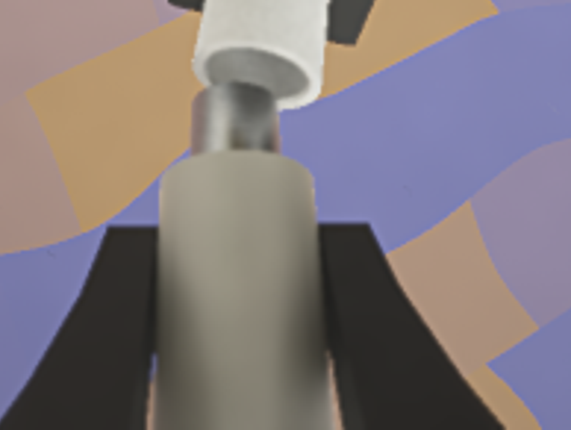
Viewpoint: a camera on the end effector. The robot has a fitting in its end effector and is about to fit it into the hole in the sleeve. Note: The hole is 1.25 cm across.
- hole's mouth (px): (256, 76)
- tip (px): (234, 102)
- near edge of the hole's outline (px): (260, 50)
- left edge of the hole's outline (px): (206, 66)
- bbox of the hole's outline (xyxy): [206, 48, 307, 103]
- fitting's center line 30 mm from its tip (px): (243, 418)
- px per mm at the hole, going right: 8.2
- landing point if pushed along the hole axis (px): (235, 94)
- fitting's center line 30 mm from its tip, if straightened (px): (184, 412)

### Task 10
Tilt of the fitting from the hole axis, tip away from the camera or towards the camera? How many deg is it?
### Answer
away, 1°

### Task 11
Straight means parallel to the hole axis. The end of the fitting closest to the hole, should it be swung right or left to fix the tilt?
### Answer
It should be swung right.

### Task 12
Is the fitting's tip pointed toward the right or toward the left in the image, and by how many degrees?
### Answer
Toward the left, 11°

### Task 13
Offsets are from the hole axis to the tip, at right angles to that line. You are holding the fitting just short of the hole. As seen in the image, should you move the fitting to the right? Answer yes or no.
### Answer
Yes

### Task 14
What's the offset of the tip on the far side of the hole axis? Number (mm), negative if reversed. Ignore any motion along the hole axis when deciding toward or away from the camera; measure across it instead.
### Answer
5

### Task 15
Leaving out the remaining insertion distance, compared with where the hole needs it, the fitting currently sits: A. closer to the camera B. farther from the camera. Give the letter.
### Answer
B
